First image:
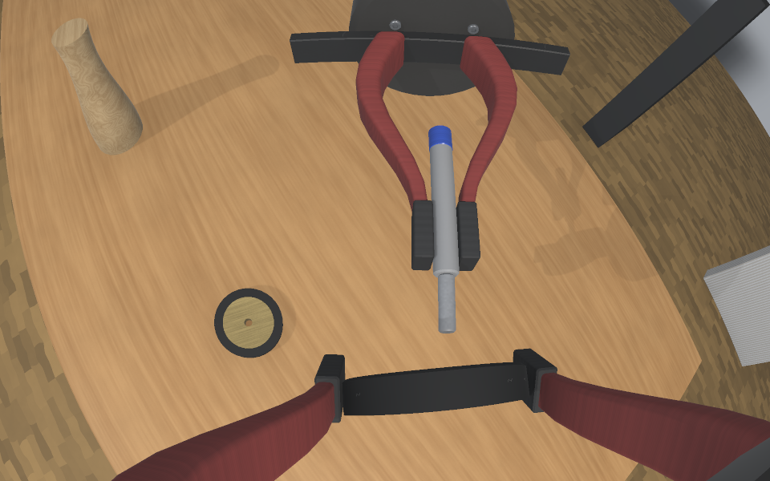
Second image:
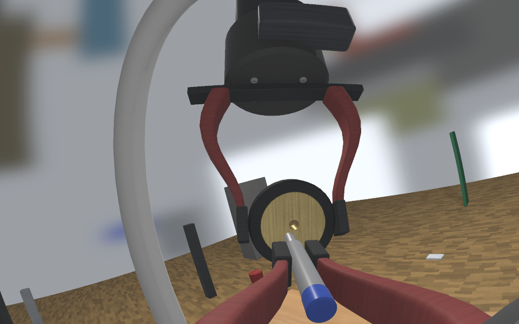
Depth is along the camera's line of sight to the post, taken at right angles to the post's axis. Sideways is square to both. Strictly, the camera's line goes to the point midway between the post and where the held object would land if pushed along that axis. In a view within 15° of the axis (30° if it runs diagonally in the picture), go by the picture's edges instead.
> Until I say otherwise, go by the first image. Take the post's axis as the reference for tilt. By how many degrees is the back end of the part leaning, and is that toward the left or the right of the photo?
5°, toward the right.
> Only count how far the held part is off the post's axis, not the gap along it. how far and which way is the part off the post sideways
3.8 mm left
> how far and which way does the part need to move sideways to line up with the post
3.8 mm right
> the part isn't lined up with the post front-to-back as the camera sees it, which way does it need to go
back, away from the camera
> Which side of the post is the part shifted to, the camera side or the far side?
The camera side, 3.8 mm.
